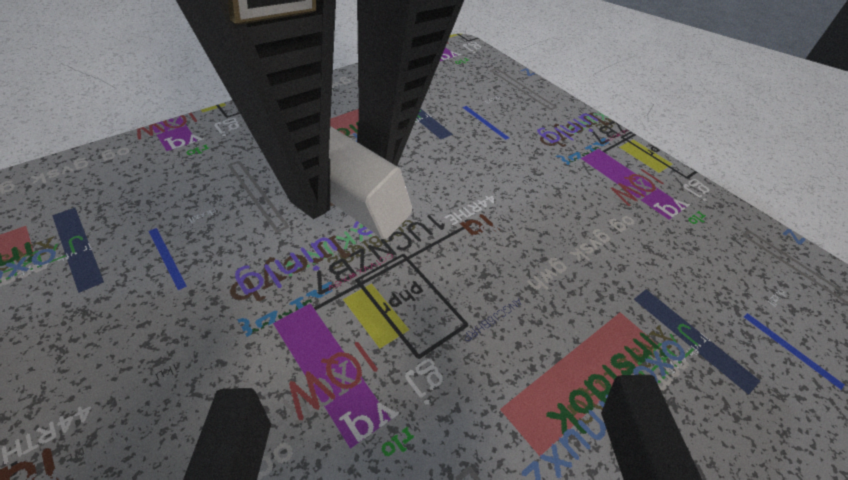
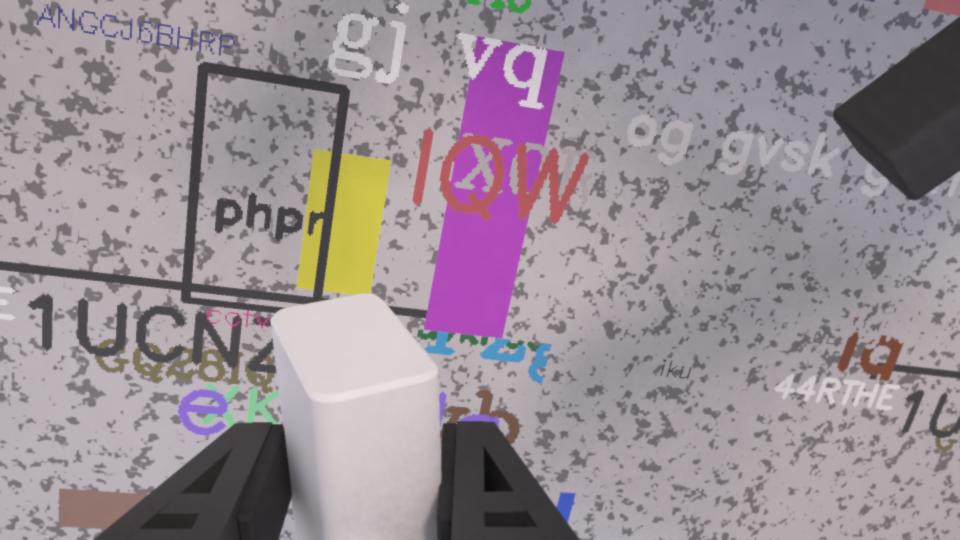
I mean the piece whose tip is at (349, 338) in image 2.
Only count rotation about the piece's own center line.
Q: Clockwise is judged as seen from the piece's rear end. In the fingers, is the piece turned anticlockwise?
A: No
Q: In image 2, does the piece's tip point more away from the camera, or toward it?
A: Toward
